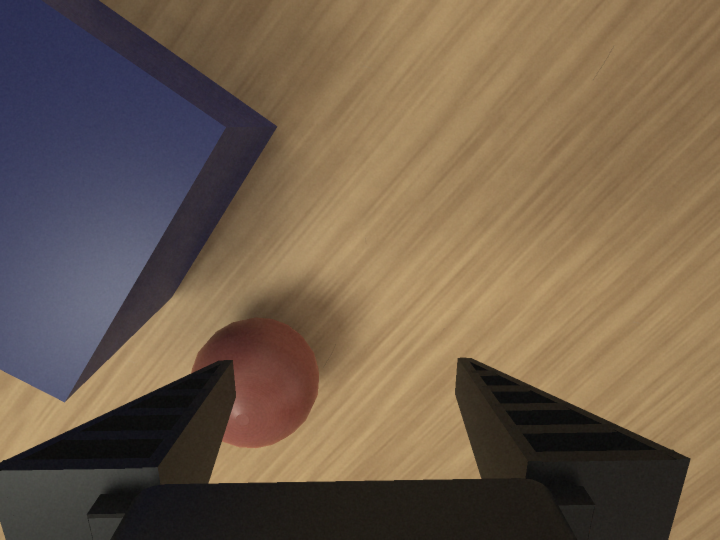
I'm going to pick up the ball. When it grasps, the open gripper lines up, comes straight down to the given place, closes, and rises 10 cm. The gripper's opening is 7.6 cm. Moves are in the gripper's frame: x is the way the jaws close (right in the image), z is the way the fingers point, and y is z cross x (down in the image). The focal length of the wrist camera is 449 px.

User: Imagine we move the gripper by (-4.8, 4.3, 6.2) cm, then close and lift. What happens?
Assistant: It's held firmly, and lifts cleanly.
